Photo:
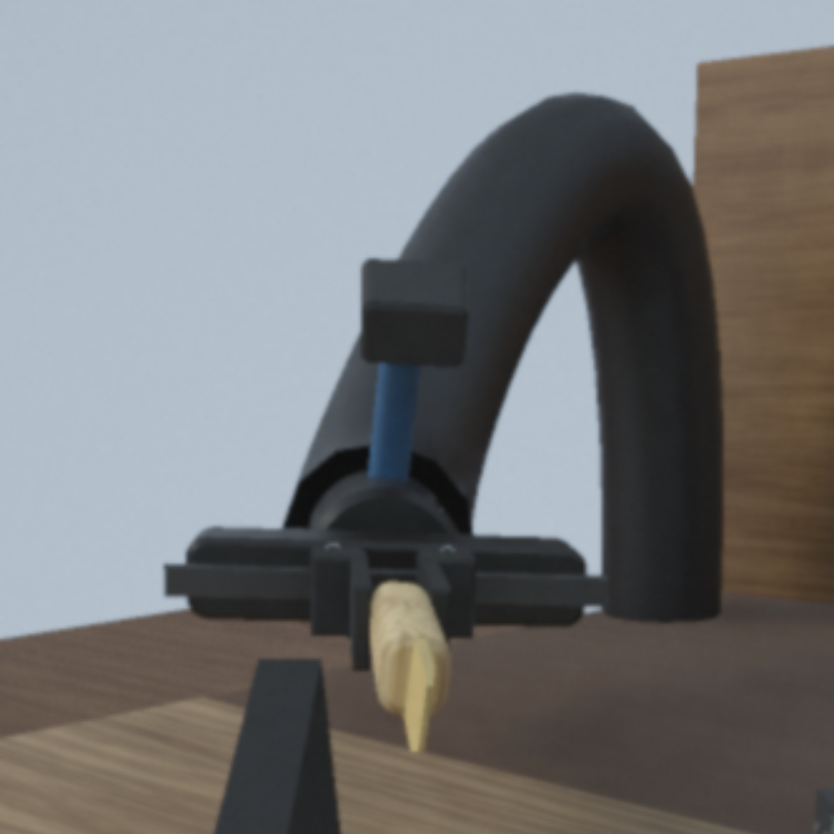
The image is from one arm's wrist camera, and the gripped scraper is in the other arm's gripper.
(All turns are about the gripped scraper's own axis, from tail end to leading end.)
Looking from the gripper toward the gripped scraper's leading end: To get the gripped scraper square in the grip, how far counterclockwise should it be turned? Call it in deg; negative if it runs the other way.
-6
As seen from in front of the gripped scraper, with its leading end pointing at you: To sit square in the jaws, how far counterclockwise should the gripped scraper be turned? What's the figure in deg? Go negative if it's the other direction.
6
